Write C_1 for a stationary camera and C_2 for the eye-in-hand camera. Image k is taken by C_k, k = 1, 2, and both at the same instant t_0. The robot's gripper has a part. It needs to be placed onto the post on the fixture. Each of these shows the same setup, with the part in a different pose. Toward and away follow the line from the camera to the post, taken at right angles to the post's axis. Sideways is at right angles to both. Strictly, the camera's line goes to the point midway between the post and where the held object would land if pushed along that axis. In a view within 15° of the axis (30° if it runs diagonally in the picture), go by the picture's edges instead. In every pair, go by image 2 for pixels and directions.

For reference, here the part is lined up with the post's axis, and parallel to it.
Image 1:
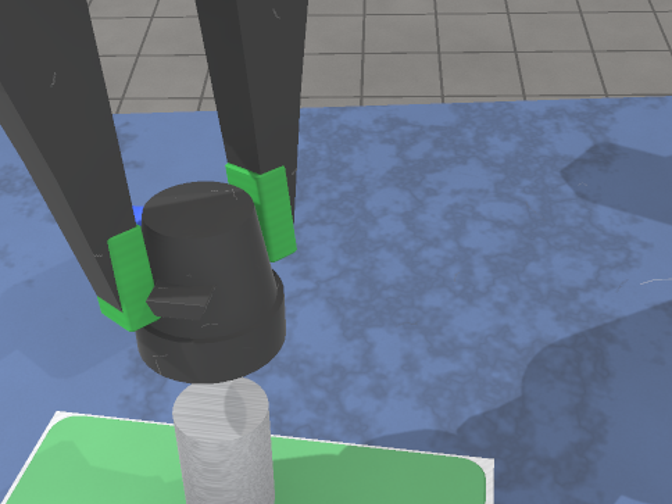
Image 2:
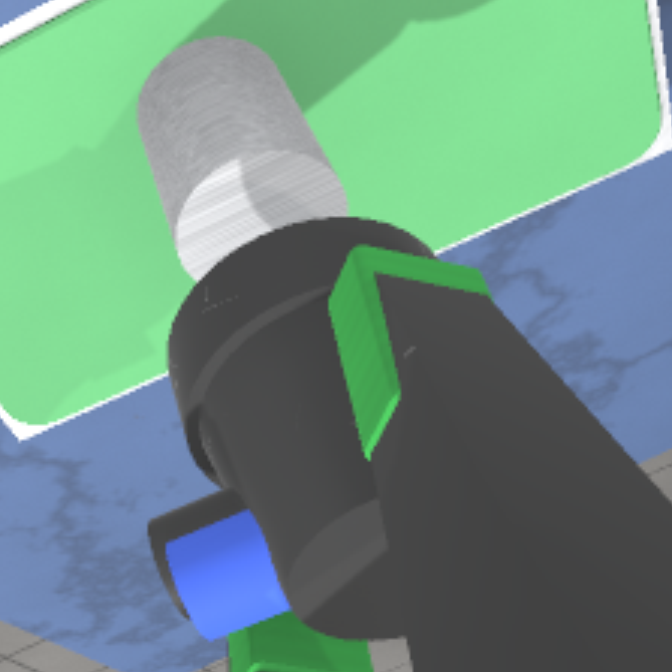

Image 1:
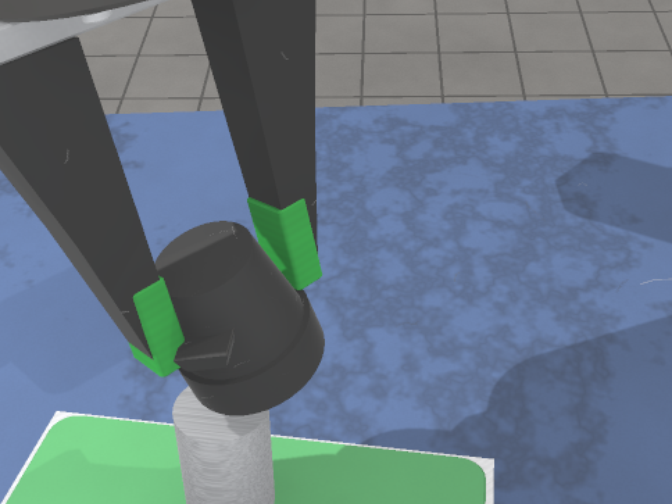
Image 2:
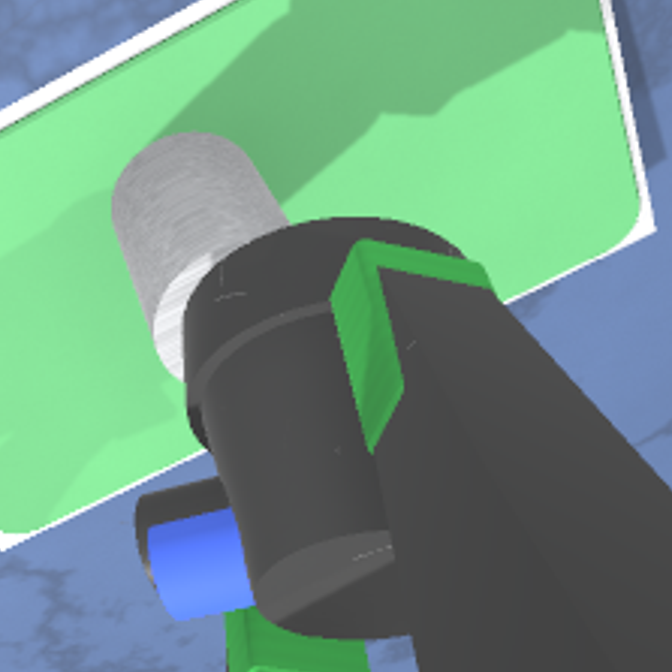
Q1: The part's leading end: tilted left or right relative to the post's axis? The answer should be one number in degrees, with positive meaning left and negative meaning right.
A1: -15
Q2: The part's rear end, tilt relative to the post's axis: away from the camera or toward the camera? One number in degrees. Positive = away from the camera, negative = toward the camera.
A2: 10
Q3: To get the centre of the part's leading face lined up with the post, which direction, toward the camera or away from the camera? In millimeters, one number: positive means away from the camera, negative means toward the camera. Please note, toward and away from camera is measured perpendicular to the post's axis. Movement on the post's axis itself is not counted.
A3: 4
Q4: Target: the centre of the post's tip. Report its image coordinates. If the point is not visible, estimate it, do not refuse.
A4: (242, 321)

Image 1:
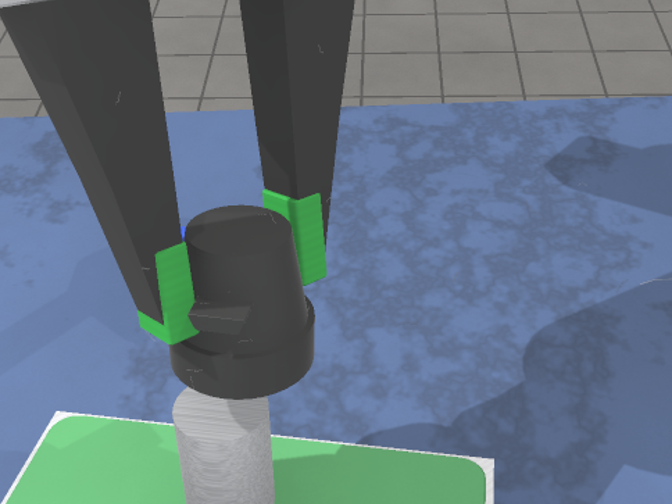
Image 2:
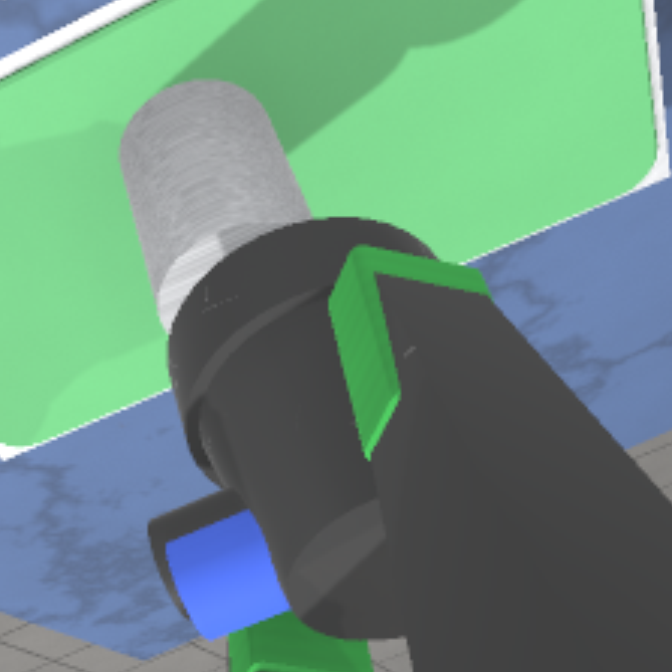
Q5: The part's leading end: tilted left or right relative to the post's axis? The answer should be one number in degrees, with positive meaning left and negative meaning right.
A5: 1
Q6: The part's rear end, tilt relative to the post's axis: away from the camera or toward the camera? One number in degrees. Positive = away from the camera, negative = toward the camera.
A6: -4
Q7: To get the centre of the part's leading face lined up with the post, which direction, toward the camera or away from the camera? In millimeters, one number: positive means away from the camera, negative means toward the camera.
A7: 4
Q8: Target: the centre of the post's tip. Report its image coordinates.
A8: (246, 293)

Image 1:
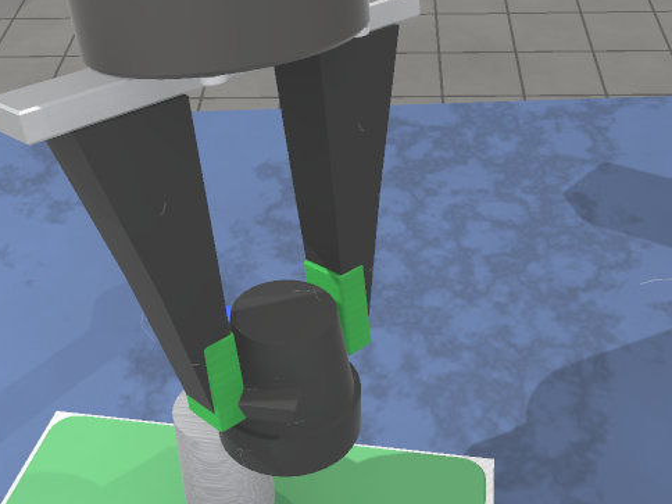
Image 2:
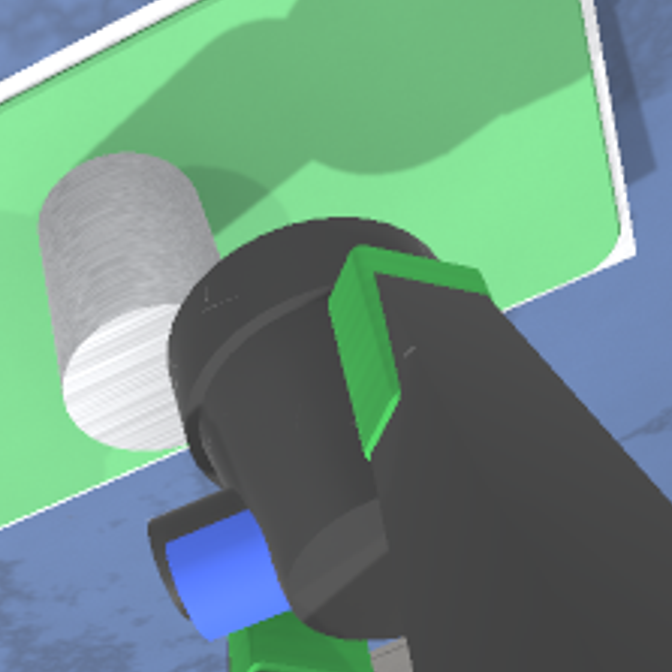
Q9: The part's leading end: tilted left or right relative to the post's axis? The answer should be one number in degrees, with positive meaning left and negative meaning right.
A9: 0
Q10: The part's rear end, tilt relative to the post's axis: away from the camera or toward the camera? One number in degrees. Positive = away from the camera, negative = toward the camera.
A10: 0
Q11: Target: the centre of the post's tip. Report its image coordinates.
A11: (160, 381)

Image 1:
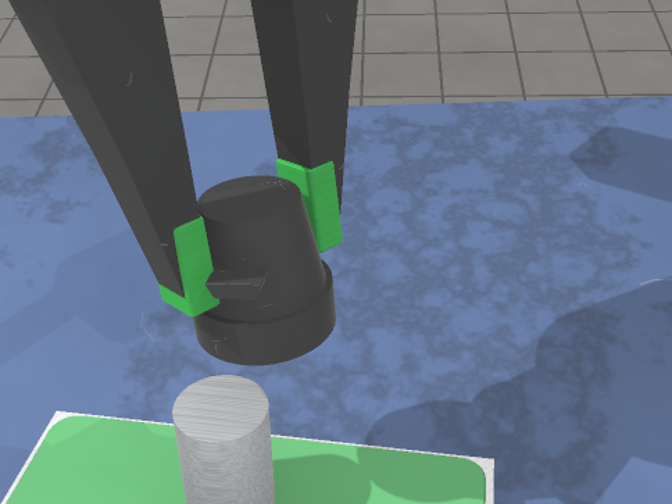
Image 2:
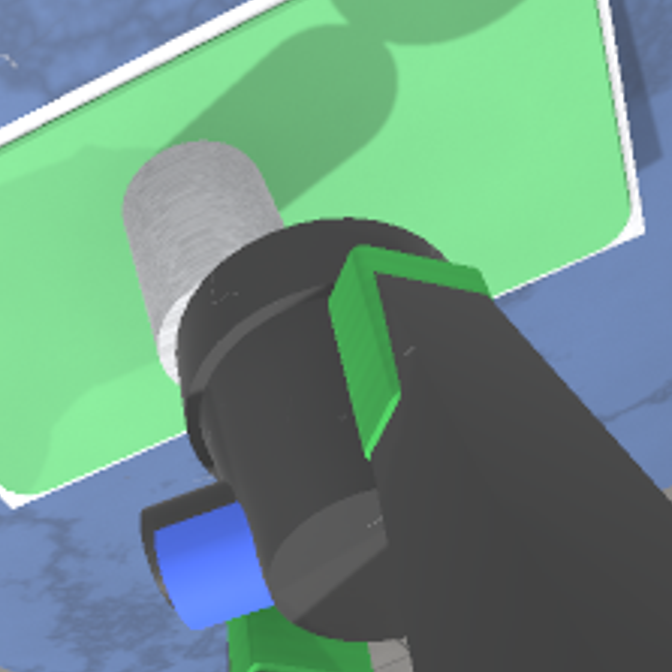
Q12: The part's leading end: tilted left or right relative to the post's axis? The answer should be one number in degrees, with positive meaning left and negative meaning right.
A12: -4
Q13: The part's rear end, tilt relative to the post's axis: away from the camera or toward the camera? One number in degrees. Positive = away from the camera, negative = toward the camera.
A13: -3
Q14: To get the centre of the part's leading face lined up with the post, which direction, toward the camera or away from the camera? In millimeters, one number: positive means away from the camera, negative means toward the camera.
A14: 13
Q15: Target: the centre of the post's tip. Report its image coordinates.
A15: (240, 336)
